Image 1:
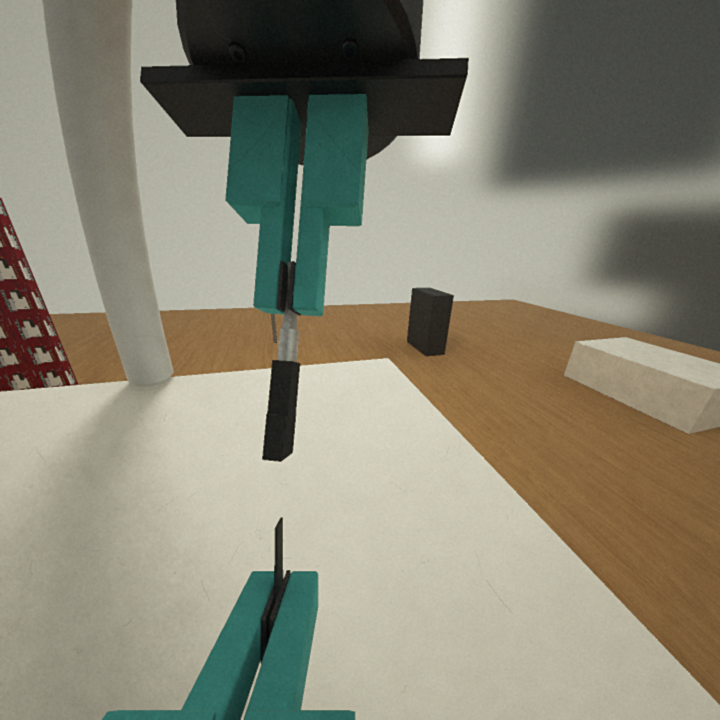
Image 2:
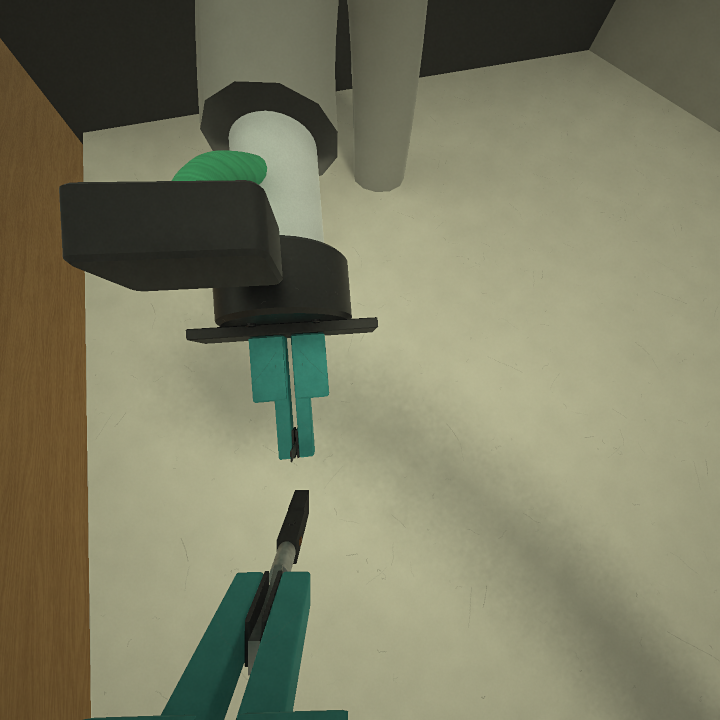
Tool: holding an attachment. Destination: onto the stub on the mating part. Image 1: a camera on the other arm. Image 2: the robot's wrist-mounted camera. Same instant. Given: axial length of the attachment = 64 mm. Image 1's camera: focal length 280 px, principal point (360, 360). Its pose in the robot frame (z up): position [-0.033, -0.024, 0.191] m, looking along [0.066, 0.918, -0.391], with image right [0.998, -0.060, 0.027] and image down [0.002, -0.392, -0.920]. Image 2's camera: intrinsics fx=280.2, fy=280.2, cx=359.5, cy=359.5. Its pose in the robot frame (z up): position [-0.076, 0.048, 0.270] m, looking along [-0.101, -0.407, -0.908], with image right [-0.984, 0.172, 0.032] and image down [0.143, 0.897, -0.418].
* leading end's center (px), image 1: (278, 456)
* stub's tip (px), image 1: (278, 522)
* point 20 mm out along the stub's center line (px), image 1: (279, 446)
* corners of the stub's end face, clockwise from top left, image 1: (280, 516), (283, 516), (277, 528), (274, 528)
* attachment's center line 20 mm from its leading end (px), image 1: (283, 395)
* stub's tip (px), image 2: (291, 456)
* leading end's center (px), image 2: (302, 501)
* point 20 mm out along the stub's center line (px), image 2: (284, 472)
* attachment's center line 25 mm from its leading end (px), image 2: (290, 539)
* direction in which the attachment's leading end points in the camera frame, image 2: [-0.04, -0.05, 1.00]
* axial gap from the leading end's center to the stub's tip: 12 mm
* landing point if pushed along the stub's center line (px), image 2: (304, 489)
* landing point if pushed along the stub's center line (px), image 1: (278, 493)

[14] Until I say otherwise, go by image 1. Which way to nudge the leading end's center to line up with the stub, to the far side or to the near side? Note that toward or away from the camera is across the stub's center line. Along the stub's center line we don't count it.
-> near side

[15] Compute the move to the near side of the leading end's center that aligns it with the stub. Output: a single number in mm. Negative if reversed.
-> 18

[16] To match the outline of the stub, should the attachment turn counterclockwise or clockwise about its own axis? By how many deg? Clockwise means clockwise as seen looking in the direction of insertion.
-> counterclockwise, 5°

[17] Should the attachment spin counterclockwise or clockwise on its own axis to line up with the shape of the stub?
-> counterclockwise

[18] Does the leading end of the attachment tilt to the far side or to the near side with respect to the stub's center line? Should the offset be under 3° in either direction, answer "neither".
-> neither

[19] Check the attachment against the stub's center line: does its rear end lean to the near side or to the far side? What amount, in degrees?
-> far side, 2°

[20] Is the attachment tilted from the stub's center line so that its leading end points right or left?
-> left

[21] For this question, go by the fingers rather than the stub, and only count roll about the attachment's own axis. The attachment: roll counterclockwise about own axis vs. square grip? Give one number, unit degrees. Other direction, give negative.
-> 0

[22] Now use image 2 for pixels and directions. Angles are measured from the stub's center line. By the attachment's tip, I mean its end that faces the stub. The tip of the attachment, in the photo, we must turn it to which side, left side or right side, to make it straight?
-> left

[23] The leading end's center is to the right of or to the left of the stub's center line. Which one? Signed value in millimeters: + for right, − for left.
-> 11

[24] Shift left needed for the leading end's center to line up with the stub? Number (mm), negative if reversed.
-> 11
